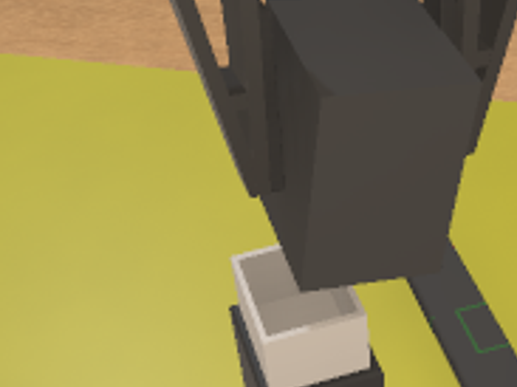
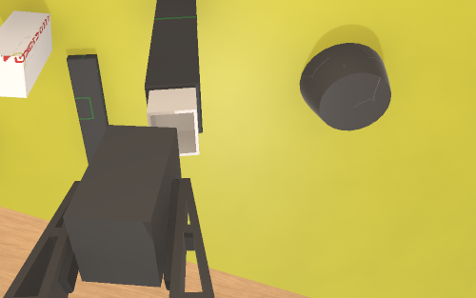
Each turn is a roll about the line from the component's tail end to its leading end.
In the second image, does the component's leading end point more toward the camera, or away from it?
Away

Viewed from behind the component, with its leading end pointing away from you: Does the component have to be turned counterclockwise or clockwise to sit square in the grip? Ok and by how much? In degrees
0 deg
